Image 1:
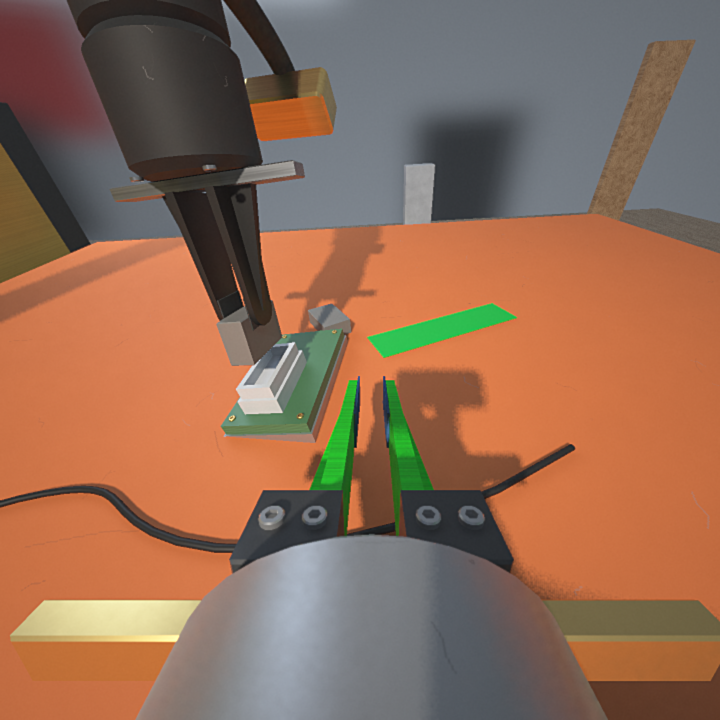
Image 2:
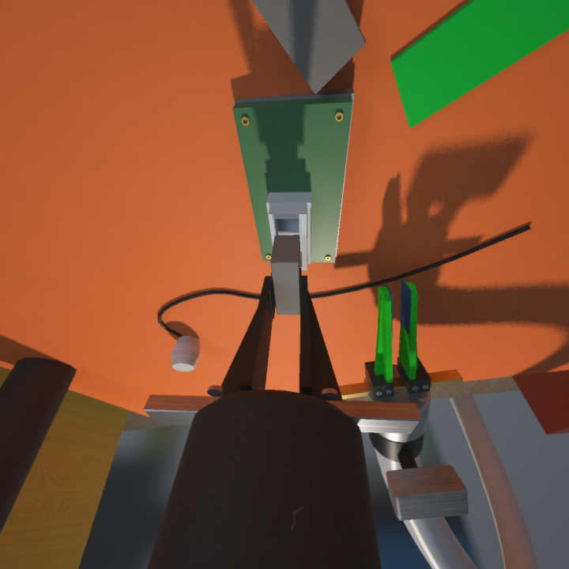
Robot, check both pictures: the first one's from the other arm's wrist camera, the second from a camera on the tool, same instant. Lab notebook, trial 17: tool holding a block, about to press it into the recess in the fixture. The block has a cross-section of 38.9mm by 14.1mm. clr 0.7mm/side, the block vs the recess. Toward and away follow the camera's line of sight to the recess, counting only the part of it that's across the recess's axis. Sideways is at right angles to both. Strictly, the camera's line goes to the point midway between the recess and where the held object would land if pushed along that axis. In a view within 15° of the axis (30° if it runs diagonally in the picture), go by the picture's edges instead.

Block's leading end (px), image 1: (259, 350)
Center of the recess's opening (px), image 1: (267, 363)
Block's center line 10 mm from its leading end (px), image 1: (254, 335)
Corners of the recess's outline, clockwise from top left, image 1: (269, 347), (289, 345), (266, 383), (242, 385)
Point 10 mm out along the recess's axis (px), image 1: (261, 351)
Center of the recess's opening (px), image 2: (289, 245)
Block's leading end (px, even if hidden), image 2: (289, 262)
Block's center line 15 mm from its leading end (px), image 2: (287, 278)
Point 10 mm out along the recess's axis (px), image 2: (288, 256)
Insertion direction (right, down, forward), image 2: [0.10, -0.78, 0.62]
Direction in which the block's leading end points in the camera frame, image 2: [0.06, -0.67, 0.74]
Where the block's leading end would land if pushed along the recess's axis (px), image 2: (290, 248)
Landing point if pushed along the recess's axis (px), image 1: (267, 366)
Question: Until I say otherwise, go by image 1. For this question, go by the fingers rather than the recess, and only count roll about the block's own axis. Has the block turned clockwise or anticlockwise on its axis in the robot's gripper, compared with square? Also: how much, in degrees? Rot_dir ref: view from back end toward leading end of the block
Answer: 0°
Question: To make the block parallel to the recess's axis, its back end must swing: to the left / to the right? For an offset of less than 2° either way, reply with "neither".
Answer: Left
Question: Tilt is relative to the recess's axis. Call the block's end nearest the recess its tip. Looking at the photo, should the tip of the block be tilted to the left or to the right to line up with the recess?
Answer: To the right.
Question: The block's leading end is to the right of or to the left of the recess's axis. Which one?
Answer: Left
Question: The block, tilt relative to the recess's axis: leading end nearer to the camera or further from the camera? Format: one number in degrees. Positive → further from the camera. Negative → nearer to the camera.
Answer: -6
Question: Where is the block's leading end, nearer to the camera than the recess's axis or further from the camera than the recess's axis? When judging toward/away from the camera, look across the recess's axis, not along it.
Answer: Nearer
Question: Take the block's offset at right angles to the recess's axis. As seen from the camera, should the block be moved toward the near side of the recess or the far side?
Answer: far
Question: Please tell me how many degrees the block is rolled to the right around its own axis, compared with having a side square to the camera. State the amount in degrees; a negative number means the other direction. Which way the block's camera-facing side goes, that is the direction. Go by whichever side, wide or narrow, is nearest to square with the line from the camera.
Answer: -33
